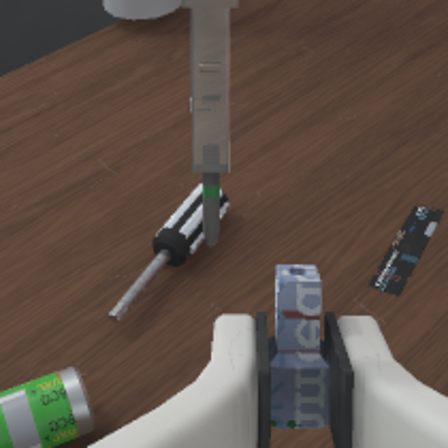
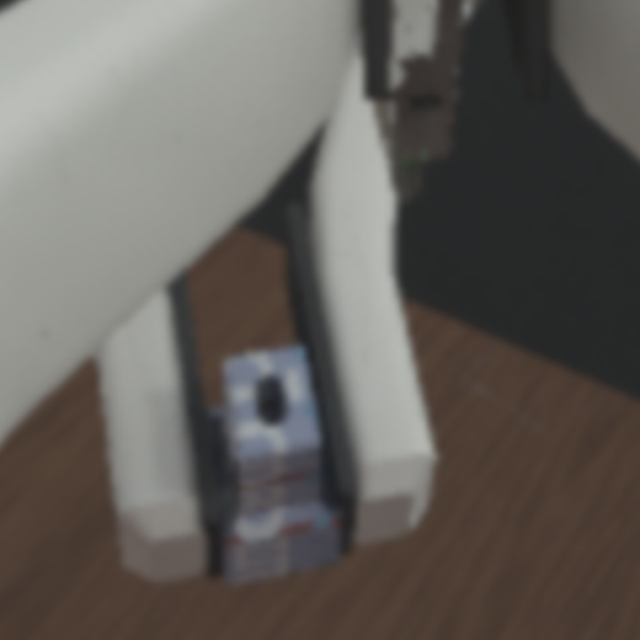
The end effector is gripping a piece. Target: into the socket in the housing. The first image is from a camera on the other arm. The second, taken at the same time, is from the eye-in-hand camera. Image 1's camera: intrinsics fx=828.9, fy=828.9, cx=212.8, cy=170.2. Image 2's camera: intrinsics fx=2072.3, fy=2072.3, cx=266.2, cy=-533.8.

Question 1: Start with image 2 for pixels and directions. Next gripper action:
Shift the piece 9.5 mm to the left and 14.4 mm toward the viewer. Then push it straight in.
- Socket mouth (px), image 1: (297, 271)
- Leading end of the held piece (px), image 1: (211, 244)
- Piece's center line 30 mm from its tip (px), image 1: (210, 23)
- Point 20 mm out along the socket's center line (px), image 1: (299, 141)
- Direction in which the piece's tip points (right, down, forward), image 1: [0.00, 0.98, 0.19]
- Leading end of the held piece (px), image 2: (403, 189)
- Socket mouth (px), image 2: (271, 400)
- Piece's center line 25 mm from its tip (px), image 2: (416, 19)
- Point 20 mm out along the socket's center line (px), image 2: (271, 285)
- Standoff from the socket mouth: 7.4 mm
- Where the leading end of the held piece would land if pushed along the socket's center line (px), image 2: (398, 232)
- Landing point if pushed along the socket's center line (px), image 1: (211, 295)
